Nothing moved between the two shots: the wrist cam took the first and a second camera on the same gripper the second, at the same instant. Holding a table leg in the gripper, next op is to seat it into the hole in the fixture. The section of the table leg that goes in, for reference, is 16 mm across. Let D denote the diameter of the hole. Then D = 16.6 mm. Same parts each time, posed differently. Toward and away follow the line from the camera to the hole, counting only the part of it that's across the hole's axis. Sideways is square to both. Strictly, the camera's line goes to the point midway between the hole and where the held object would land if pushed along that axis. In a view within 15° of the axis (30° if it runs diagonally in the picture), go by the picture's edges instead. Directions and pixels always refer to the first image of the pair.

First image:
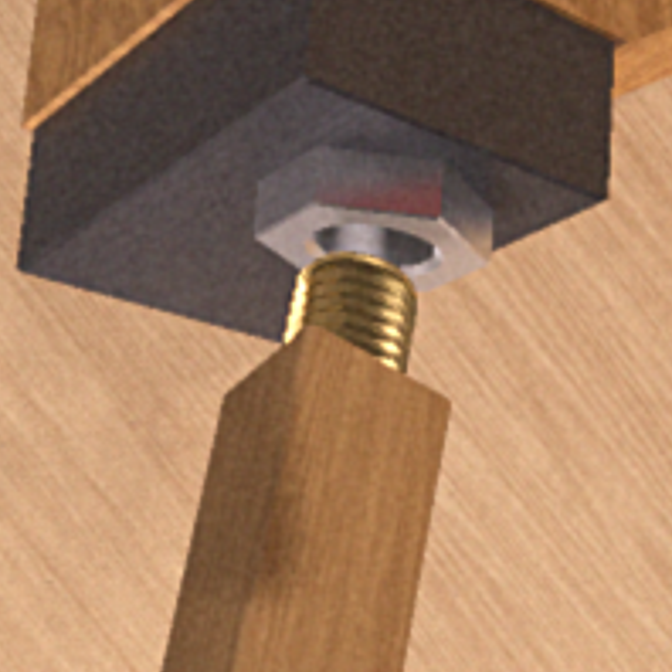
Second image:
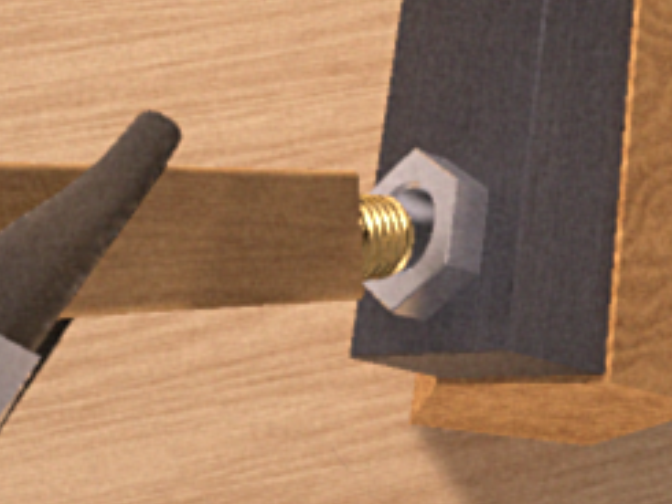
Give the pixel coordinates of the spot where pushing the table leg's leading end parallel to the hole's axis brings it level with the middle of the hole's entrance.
[364, 235]
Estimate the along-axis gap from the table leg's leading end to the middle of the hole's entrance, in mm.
8 mm

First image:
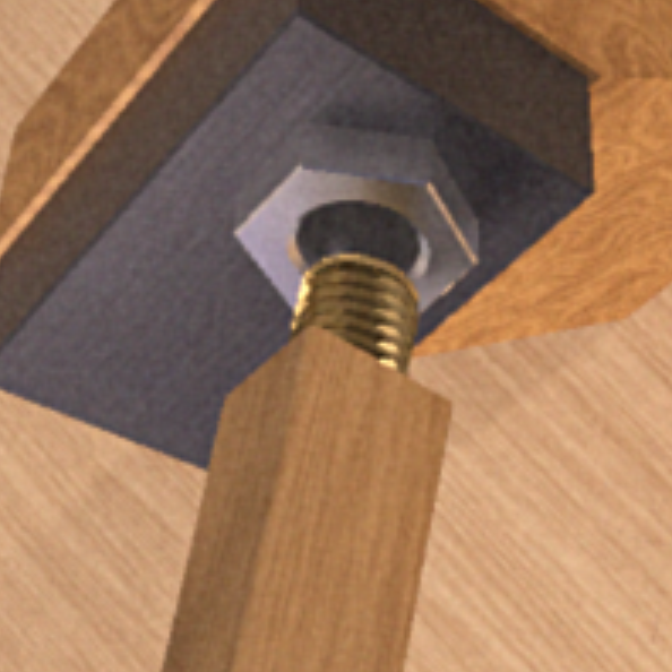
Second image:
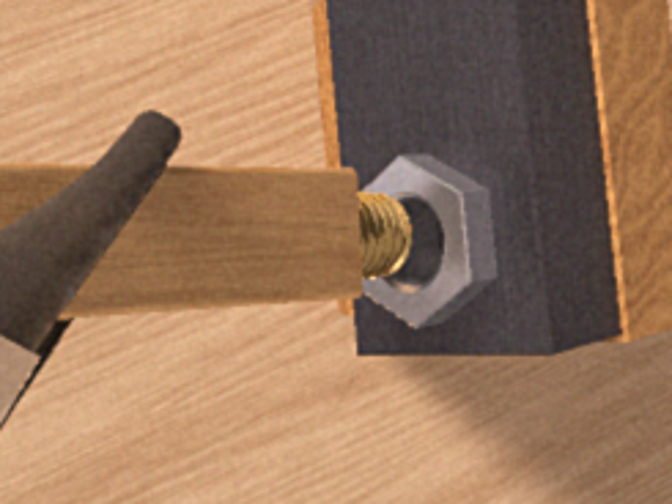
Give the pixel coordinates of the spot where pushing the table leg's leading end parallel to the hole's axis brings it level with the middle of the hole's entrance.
[364, 264]
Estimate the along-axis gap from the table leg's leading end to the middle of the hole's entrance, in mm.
5 mm

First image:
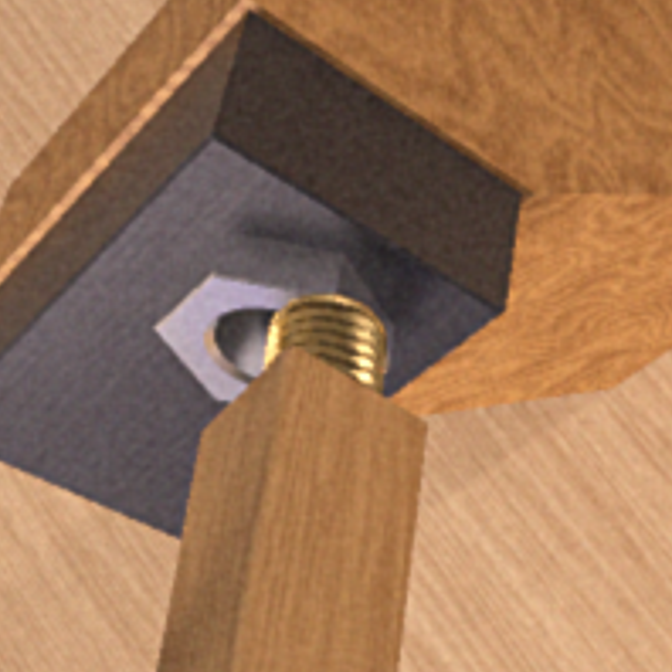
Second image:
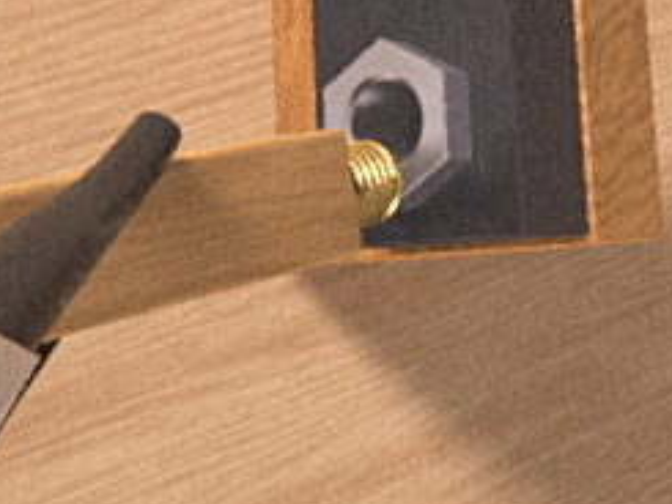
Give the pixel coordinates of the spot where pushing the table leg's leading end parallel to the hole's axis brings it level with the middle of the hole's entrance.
[332, 327]
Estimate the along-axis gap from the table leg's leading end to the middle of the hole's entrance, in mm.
1 mm

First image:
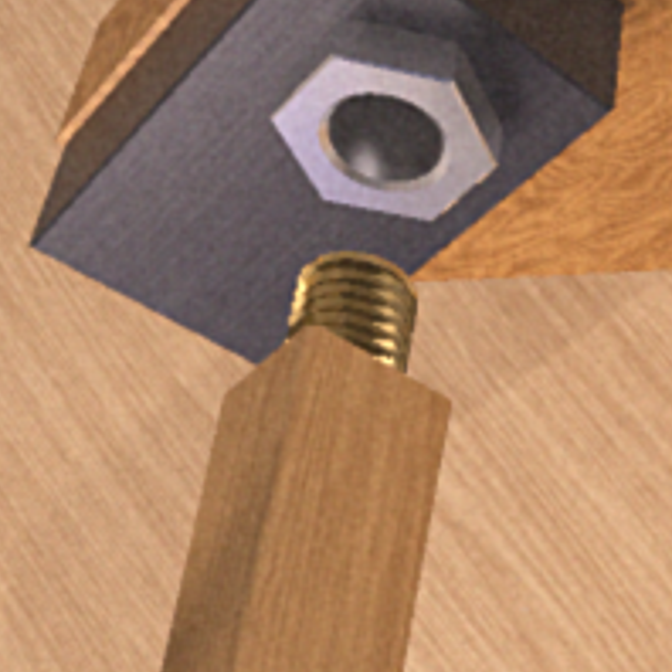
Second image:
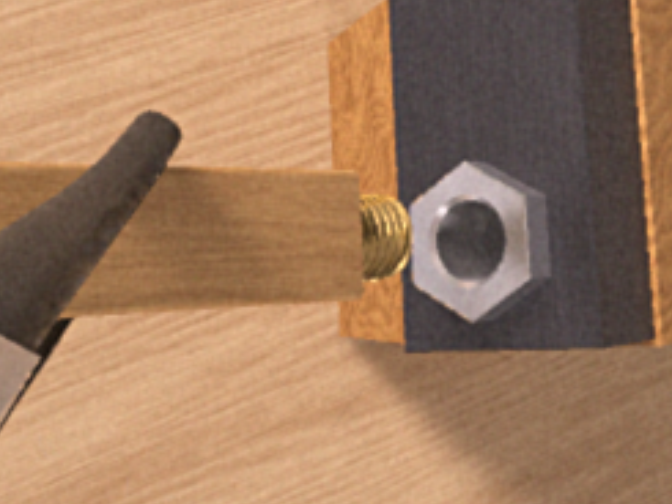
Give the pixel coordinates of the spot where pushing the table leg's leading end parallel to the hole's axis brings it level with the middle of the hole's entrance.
[388, 153]
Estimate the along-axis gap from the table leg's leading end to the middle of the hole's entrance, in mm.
27 mm

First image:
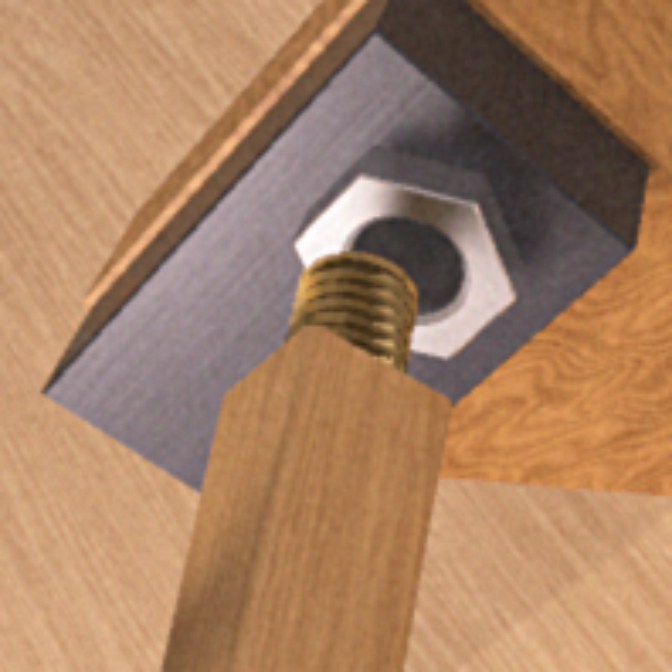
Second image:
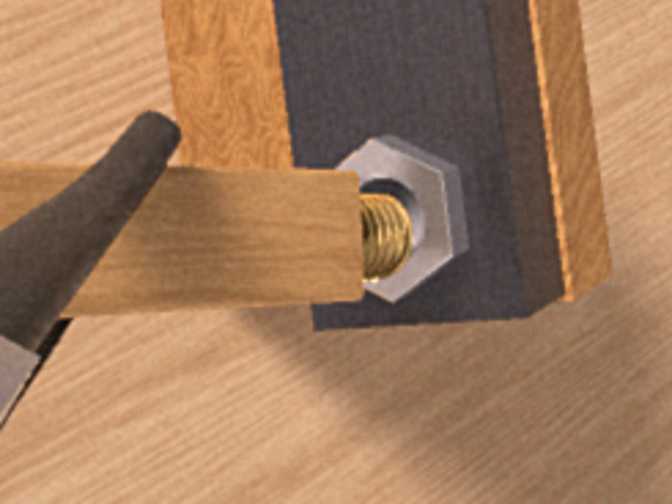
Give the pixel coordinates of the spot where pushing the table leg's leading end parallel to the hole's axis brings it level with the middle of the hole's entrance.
[379, 238]
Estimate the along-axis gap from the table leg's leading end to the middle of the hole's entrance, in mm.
13 mm

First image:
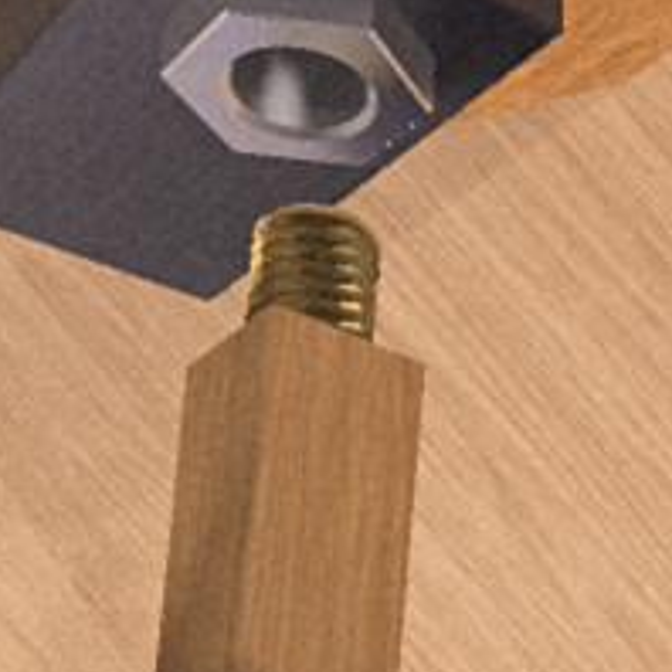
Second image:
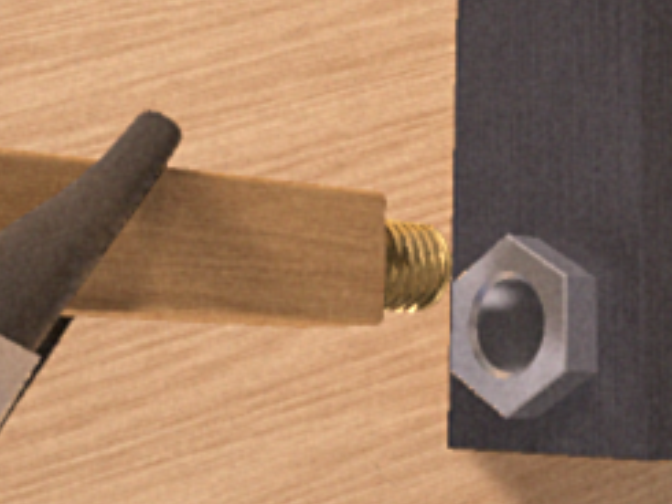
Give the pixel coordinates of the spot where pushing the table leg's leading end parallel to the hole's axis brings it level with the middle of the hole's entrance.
[324, 159]
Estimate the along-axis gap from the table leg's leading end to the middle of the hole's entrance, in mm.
12 mm
